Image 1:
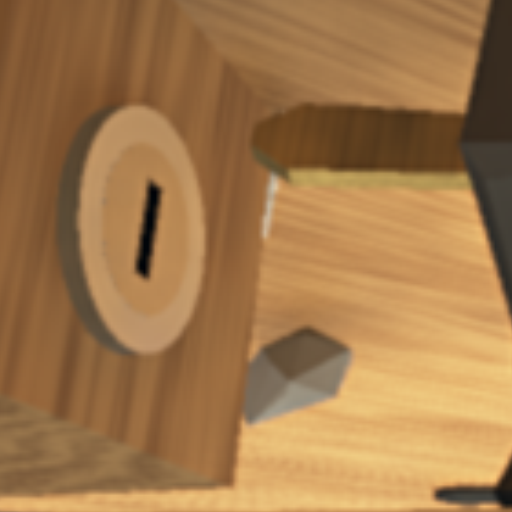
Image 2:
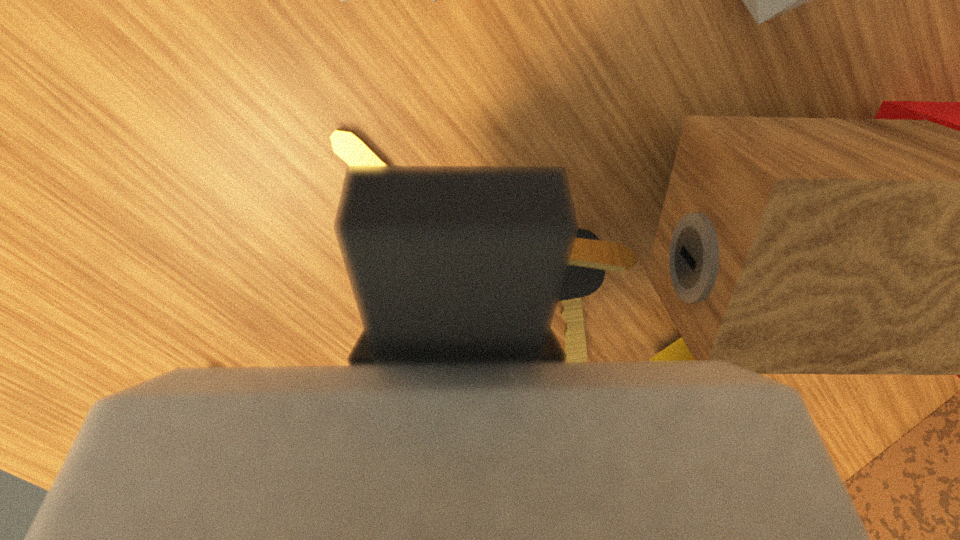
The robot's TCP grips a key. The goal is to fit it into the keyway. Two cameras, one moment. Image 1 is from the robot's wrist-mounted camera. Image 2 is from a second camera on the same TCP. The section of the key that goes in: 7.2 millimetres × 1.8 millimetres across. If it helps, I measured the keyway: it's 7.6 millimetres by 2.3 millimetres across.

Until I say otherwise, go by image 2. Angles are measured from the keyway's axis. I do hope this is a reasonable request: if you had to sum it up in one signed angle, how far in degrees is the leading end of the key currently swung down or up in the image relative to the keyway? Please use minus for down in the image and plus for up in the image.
-8°

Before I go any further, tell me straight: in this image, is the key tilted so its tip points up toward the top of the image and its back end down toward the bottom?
No

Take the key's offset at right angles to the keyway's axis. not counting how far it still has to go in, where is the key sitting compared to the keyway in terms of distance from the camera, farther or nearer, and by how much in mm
farther, 6.5 mm

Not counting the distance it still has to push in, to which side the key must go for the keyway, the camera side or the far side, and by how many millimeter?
To the camera side, 6.5 mm.

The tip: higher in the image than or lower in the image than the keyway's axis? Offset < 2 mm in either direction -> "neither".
neither

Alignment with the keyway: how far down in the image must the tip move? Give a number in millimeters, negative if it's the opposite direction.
-0.5

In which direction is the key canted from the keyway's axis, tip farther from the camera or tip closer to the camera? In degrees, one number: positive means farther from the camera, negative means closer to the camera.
4

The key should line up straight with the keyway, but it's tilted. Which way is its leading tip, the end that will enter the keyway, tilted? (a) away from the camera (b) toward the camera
a

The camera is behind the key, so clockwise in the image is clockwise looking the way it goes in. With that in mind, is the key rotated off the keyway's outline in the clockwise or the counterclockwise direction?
It's rotated off in the clockwise direction.
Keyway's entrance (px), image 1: [148, 229]
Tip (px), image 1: [254, 141]
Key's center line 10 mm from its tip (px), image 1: [394, 146]
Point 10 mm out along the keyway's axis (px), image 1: [282, 225]
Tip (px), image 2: [635, 259]
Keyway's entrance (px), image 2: [688, 257]
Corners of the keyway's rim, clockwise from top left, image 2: [682, 244], [696, 262], [693, 272], [680, 253]
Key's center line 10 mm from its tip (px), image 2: [592, 253]
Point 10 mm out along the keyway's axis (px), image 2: [640, 257]
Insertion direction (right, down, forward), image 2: [1.00, 0.01, 0.02]
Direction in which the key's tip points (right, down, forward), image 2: [0.98, 0.14, 0.10]
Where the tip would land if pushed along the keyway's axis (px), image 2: [674, 260]
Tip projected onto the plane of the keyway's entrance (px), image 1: [133, 145]
